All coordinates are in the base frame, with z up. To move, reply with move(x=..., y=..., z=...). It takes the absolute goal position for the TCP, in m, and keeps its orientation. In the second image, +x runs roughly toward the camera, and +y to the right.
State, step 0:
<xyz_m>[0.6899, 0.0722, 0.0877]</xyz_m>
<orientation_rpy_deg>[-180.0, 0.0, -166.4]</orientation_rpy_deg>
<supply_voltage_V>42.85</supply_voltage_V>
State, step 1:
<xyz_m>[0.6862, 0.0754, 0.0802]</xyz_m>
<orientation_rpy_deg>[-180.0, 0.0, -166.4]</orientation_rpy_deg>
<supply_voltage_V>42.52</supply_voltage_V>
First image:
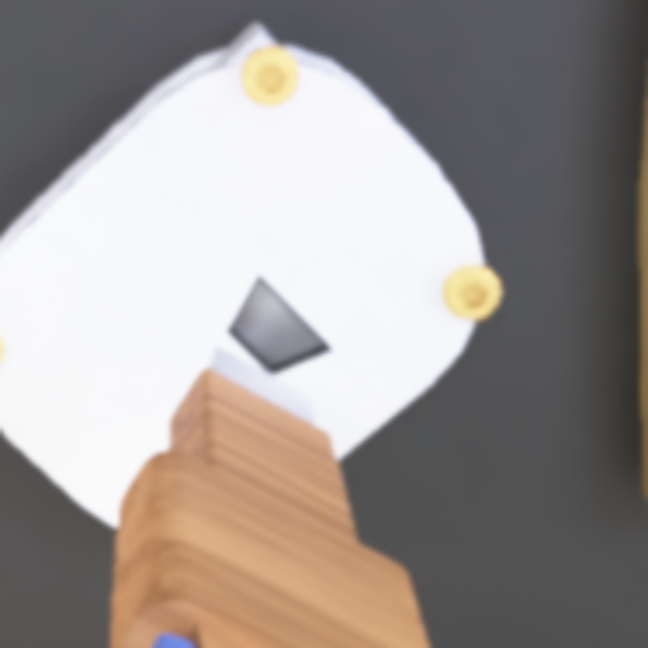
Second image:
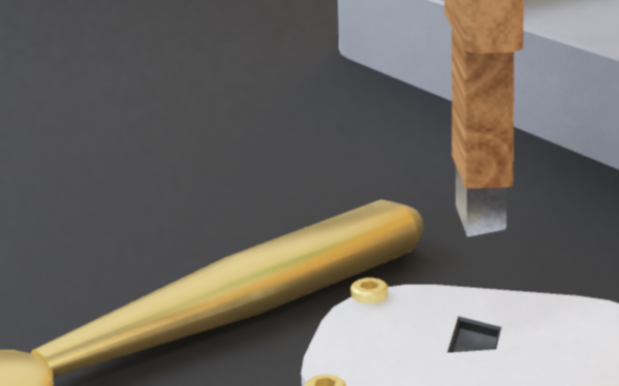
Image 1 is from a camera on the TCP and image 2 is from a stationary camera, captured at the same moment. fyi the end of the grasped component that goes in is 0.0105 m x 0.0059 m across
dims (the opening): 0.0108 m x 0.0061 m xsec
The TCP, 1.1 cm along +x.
move(x=0.6972, y=0.0754, z=0.0802)
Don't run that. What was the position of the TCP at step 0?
[0.6899, 0.0722, 0.0877]
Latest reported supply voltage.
42.52 V
